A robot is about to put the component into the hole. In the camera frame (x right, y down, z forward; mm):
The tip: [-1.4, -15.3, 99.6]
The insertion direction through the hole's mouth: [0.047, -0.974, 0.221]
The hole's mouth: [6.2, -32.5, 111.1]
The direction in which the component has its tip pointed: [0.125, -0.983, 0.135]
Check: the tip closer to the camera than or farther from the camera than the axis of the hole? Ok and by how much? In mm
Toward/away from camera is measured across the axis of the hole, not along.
7.4 mm closer
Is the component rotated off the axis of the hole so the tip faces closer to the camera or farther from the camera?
closer
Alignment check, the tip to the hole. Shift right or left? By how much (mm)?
6.6 mm right
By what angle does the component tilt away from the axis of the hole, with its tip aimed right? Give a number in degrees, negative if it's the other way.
4
